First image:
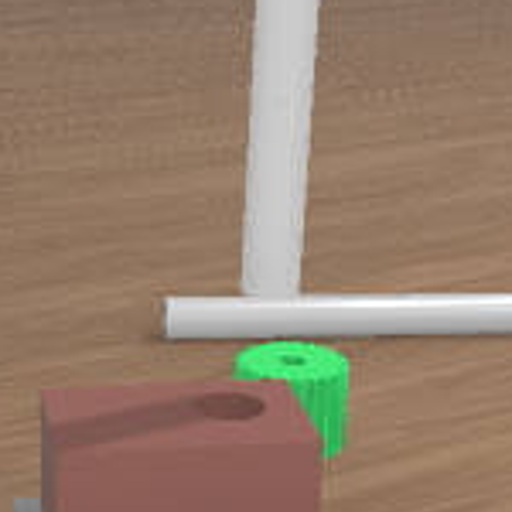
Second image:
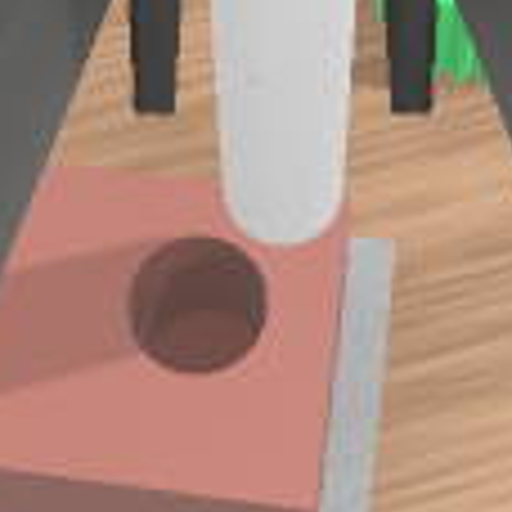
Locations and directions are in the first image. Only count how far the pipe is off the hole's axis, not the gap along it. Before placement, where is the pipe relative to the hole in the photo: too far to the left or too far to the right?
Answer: It's too far to the right.

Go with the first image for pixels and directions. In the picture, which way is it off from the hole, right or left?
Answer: right

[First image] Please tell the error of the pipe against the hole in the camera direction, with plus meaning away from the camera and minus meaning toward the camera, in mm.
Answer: +7 mm

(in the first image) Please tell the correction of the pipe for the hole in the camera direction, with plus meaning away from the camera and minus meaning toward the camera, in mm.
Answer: -7 mm
